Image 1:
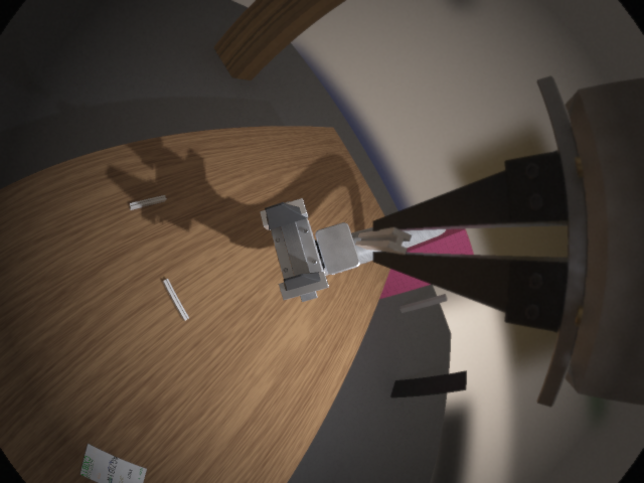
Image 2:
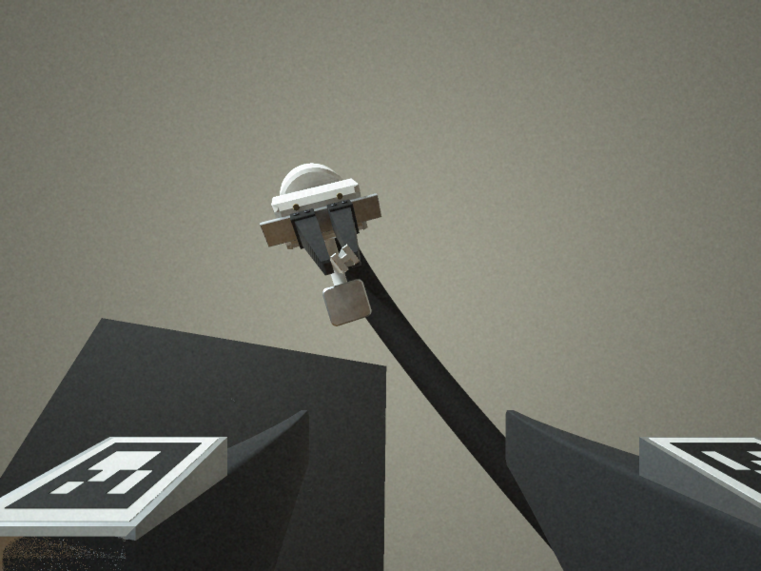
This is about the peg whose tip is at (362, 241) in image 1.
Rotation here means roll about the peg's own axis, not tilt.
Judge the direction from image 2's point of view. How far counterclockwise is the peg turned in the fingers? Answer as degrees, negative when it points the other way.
21
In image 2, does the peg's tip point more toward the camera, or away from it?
toward
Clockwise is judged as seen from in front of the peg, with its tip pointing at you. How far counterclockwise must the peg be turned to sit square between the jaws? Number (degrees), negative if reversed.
-21
